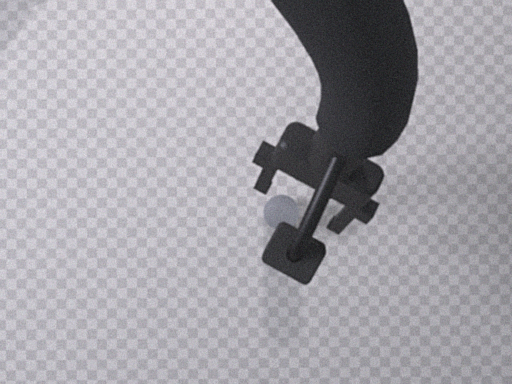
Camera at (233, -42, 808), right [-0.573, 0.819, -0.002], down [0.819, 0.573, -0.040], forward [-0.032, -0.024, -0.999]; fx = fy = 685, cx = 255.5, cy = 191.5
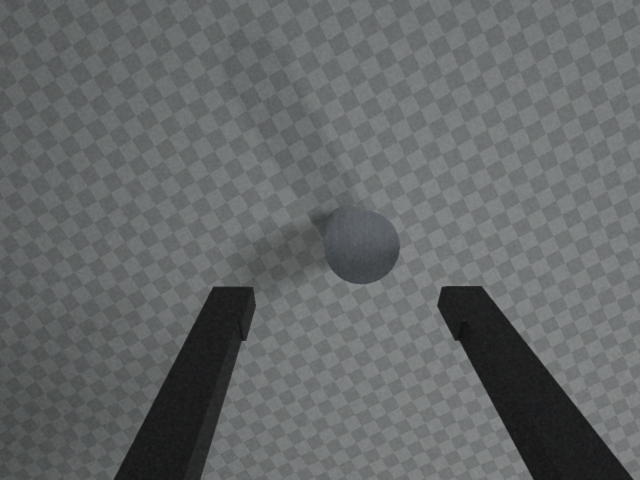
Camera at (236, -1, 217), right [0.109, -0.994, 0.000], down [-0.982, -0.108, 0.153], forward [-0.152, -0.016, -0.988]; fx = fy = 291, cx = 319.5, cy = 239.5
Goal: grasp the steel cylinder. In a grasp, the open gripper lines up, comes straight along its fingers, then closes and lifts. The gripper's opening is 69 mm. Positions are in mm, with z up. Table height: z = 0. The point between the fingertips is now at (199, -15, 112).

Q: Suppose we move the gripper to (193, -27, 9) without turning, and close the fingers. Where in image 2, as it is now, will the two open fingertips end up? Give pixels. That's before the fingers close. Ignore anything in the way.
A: (301, 257) and (395, 257)

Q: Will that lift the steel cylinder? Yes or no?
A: No

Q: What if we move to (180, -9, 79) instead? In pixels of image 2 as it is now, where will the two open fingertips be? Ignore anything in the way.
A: (254, 310) and (394, 309)

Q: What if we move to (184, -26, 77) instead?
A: (290, 302) and (427, 302)
